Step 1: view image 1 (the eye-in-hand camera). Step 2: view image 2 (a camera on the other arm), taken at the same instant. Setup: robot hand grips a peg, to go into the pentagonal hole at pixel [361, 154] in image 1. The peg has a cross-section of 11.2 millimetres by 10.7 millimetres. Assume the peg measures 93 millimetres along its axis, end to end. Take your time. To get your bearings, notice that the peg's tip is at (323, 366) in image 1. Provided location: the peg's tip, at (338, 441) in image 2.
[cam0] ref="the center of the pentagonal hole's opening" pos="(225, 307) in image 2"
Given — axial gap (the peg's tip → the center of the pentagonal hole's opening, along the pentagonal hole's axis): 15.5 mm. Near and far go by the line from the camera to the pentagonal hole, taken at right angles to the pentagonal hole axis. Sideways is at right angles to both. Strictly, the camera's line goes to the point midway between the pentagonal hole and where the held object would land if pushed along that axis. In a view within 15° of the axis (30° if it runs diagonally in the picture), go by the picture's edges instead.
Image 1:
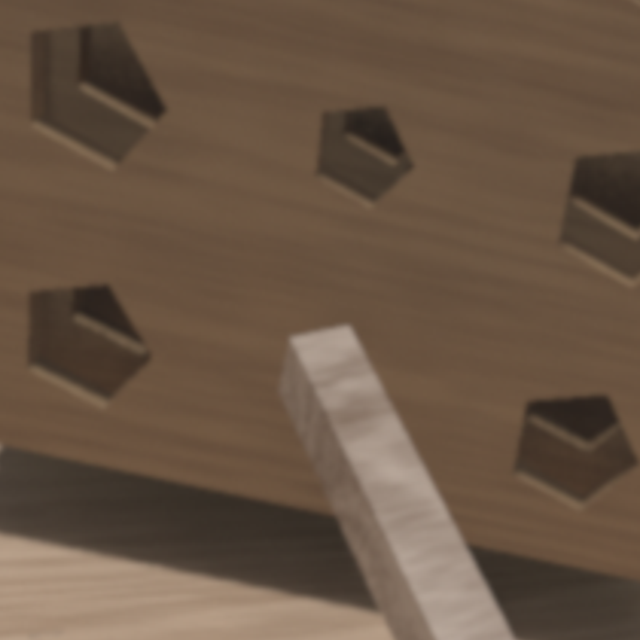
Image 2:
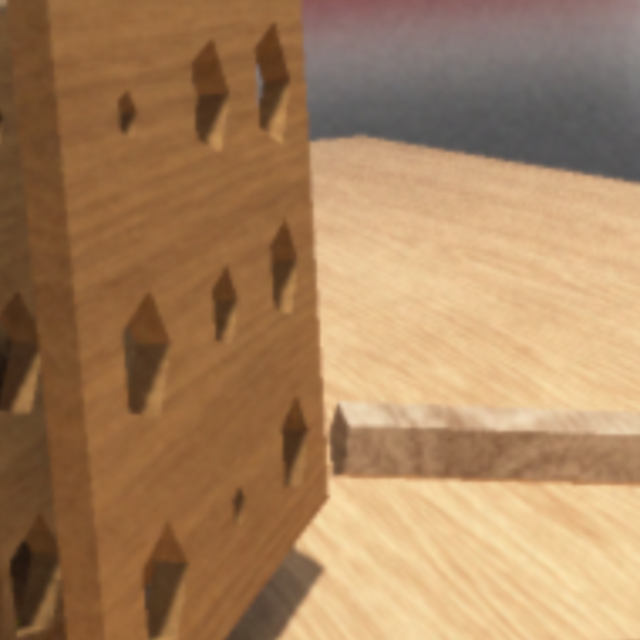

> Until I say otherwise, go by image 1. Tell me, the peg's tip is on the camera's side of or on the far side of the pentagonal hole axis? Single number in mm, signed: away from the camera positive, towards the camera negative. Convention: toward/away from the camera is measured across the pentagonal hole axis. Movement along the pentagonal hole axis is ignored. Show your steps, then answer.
Image 1: tip at (323, 366), pentagonal hole at (361, 154)
Image 2: tip at (338, 441), pentagonal hole at (225, 307)
Let g be the gap along the axis, d the offset away from image 1's camera, and s the offset to the right in image 1
s ≈ 7.5 mm
In image 1 it looks 22.0 mm out along the axis: 0.31 g + 0.95 d - 0.06 s = 22.0
In image 2 it looks 16.2 mm out along the axis: 0.95 g - 0.05 d + 0.31 s = 16.2
Solving: g = 15.6 mm, d = 18.5 mm
Answer: 18.5
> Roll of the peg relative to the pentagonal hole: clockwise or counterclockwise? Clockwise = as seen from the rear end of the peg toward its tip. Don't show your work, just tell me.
Clockwise
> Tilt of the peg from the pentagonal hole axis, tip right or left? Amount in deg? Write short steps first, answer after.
Tip at (323, 366)
30 mm back along its center line: (403, 527)
If it were straight, that would be at (269, 478)
The difference has a component of 142.8 px right
At about 9.89 px/mm, that's 142.8 / 9.89 = 14.4 mm
Its rear end leans asin(14.4 / 30) = 29° that way, so its tip points left
Answer: Left, 29 degrees
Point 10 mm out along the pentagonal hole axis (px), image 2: (291, 307)
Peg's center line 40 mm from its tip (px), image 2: (603, 450)
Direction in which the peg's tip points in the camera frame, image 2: [-0.99, -0.04, -0.11]
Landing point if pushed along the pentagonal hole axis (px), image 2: (235, 438)
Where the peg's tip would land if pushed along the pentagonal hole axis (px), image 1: (346, 319)
